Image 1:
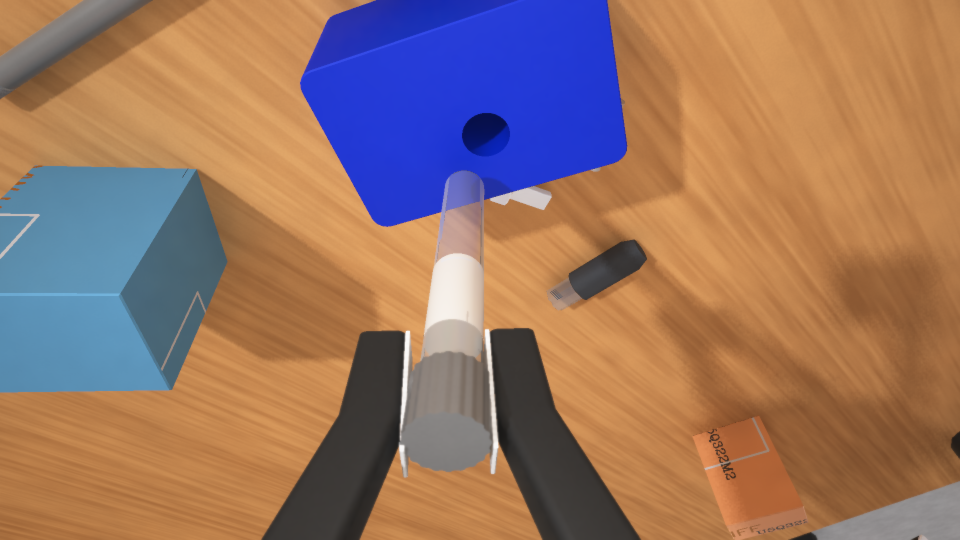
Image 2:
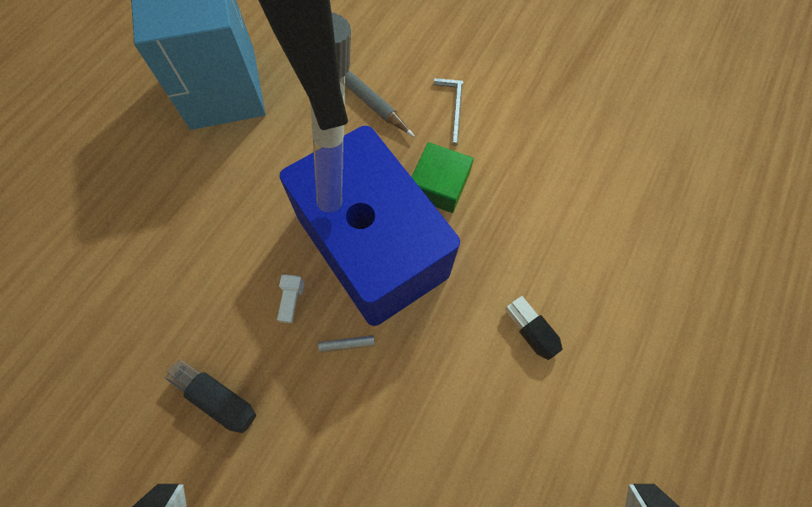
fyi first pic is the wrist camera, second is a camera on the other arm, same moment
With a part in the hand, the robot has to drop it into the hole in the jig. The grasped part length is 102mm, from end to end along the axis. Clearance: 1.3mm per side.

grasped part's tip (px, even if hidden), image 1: (464, 187)
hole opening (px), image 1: (486, 135)
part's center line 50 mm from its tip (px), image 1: (458, 273)
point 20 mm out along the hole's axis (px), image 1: (490, 168)
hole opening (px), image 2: (360, 215)
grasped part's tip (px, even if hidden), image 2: (329, 202)
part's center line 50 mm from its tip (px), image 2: (328, 137)
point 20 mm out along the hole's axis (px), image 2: (357, 197)
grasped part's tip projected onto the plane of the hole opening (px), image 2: (331, 210)
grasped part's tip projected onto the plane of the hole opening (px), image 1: (463, 172)

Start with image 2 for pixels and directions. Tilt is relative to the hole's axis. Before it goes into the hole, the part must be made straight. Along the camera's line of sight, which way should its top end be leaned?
Toward the camera

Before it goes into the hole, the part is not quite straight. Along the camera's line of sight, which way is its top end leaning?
Away from the camera

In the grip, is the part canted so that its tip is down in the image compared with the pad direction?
yes

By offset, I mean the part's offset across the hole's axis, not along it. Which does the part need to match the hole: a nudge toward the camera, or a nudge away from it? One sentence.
It needs a nudge toward the camera.

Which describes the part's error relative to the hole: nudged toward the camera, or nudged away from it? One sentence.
It's nudged away from the camera.

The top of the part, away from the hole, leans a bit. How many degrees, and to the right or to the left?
8° to the right

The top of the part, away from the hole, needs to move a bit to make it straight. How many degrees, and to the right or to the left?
8° to the left
